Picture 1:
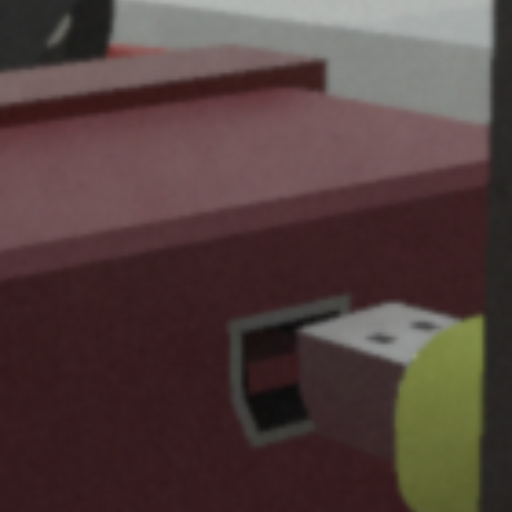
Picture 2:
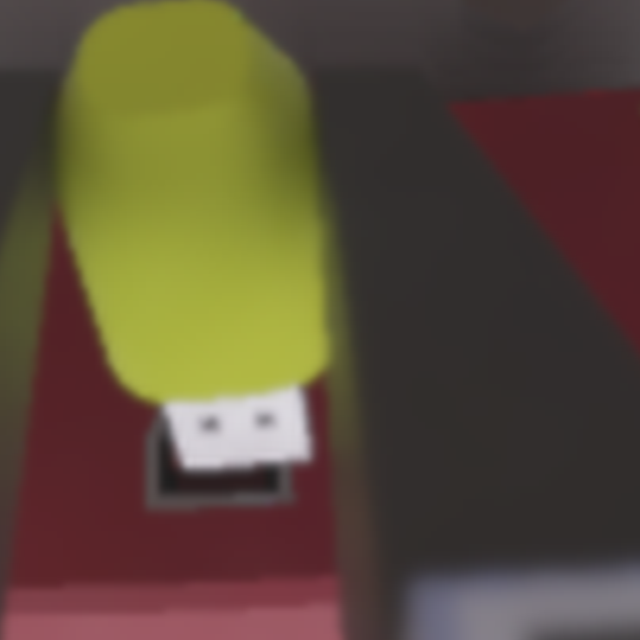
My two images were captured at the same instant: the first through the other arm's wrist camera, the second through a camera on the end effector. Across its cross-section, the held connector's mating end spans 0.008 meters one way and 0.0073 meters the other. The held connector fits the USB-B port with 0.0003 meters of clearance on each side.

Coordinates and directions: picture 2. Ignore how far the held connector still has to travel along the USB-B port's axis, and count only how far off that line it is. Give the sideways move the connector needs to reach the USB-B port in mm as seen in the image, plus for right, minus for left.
-2.1 mm
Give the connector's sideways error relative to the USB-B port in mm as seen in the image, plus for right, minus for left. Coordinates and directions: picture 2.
+2.1 mm
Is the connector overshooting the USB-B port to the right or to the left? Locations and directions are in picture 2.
right
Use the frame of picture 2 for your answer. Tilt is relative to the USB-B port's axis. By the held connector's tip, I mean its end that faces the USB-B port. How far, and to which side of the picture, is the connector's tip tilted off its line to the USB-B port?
3.2° to the right
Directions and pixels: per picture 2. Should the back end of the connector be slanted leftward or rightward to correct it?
It should be slanted rightward.
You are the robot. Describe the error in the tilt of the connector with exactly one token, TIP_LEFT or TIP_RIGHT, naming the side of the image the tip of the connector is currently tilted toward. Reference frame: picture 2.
TIP_RIGHT
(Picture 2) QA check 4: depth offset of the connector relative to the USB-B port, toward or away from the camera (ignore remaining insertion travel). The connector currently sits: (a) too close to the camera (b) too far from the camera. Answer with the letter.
a
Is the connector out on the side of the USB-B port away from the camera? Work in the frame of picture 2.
No
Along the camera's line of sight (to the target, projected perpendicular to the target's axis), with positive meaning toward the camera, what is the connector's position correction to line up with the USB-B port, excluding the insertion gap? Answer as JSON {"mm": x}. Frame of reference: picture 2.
{"mm": -3.4}
